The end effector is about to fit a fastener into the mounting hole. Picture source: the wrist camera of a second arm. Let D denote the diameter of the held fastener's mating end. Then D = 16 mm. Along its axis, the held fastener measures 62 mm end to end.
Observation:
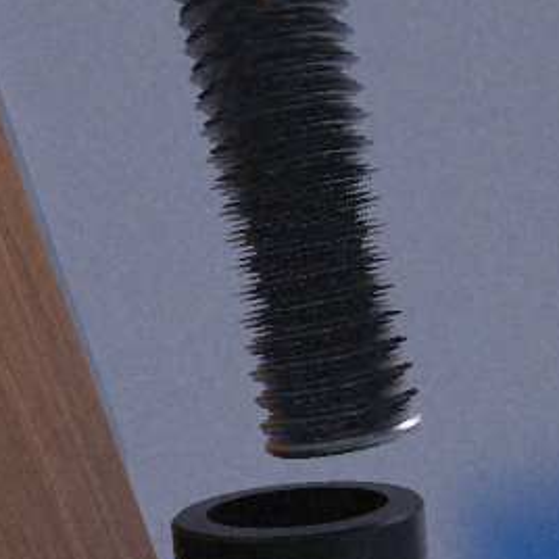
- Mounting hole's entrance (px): [297, 505]
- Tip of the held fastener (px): [345, 438]
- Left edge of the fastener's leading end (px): [270, 452]
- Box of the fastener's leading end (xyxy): [270, 419, 419, 459]
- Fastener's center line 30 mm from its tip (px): [284, 125]
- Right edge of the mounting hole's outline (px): [388, 498]
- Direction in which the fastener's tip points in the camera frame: [0.19, 0.98, 0.09]

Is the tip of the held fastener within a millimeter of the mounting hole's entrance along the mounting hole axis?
No
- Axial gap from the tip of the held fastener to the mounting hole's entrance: 5.9 mm
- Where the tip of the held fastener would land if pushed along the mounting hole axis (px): [350, 499]
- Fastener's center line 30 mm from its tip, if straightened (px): [318, 121]
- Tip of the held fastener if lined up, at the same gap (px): [291, 444]

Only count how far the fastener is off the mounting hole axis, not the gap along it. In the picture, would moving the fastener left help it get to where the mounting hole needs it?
Yes

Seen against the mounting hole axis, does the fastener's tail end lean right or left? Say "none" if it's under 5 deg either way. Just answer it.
Left

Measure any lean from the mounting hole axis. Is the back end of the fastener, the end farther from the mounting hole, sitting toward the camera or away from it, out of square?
Toward the camera

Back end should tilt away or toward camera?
away
